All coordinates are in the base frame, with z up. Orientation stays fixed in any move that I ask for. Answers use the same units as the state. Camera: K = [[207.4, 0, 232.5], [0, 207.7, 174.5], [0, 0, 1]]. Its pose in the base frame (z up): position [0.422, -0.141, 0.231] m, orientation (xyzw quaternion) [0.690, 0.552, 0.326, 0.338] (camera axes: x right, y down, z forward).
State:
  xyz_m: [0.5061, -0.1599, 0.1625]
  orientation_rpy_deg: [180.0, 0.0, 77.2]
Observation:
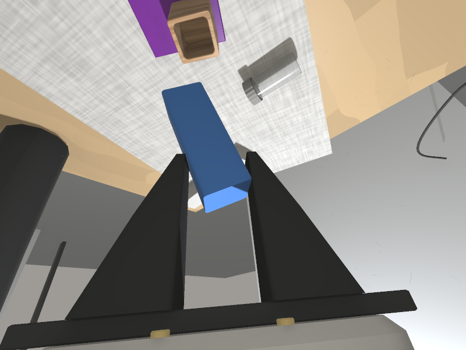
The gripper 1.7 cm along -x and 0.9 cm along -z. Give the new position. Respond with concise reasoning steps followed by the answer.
Now at [0.5061, -0.1599, 0.1625]
Move by [-0.0170, 0.0000, -0.0090]
x: 0.5061 - 0.0170 = 0.4891
y: -0.1599 + 0.0000 = -0.1599
z: 0.1625 - 0.0090 = 0.1535
Final answer: [0.4891, -0.1599, 0.1535]

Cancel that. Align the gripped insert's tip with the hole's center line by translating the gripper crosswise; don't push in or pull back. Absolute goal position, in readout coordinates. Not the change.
[0.5036, -0.1545, 0.1625]
